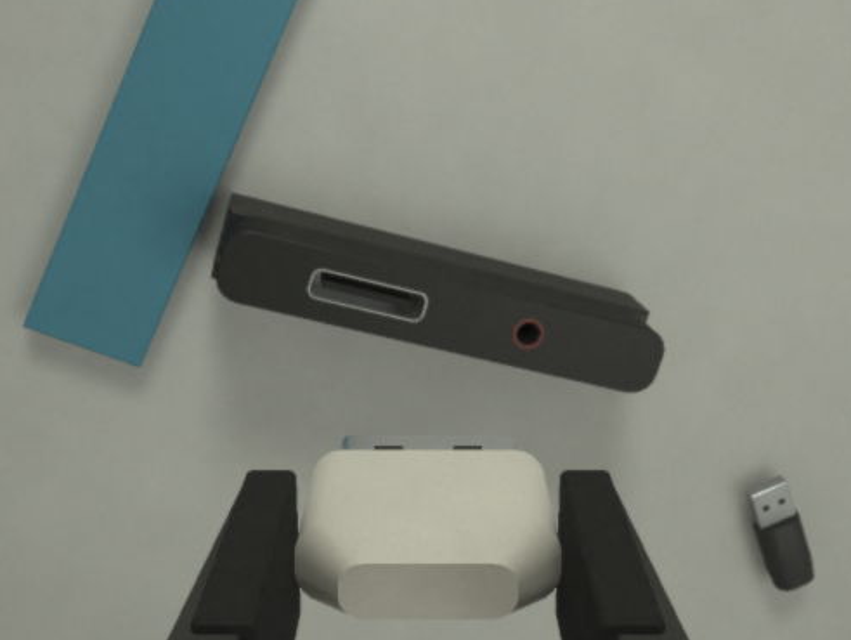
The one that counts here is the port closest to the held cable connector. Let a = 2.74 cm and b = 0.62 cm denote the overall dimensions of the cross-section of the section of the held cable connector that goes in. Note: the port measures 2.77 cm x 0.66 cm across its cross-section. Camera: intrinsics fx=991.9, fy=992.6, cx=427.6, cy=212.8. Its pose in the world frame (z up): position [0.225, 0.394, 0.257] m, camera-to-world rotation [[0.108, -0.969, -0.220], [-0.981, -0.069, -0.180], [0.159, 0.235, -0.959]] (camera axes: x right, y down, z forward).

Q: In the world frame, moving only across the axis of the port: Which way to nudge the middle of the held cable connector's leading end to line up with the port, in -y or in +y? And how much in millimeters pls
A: +y, 0.9 mm
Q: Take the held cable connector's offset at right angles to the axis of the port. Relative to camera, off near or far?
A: Near
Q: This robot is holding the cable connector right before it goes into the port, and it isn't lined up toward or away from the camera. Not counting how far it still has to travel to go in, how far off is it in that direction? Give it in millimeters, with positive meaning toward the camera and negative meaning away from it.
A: +0.9 mm
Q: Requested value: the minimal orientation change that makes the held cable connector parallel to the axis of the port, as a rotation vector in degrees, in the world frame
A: [9, 0, 0]
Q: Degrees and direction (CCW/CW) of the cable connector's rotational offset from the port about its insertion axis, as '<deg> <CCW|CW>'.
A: 17 CCW
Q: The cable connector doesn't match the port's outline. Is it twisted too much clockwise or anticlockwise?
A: anticlockwise
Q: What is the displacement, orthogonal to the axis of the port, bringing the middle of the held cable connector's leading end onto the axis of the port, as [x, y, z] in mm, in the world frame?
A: [-1.3, 0.9, 0.0]
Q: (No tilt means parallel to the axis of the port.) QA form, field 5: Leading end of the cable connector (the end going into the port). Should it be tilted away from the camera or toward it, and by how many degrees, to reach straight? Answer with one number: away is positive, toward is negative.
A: -3°
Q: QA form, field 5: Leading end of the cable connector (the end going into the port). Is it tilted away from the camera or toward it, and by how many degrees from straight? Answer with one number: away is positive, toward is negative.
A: 3°
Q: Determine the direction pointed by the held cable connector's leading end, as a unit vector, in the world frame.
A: [0.01, -0.16, -0.99]
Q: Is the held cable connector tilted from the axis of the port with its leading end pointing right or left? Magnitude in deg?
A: right, 9°
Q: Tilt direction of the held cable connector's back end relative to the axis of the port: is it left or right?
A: left
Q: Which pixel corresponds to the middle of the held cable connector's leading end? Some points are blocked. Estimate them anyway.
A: (428, 452)
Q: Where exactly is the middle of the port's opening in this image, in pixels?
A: (368, 295)
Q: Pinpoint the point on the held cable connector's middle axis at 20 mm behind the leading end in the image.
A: (428, 519)
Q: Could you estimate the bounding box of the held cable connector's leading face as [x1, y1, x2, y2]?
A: [341, 434, 515, 470]
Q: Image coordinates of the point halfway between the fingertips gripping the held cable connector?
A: (428, 543)
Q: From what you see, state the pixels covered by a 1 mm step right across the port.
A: 4.2
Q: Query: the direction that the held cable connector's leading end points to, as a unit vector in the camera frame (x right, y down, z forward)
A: [0.00, -0.23, 0.97]
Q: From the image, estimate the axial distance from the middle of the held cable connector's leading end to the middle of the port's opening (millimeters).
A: 82.4 mm
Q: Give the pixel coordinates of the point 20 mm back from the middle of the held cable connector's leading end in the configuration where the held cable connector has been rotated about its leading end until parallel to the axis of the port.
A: (451, 520)
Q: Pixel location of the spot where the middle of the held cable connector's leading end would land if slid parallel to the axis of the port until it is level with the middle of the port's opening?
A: (372, 290)
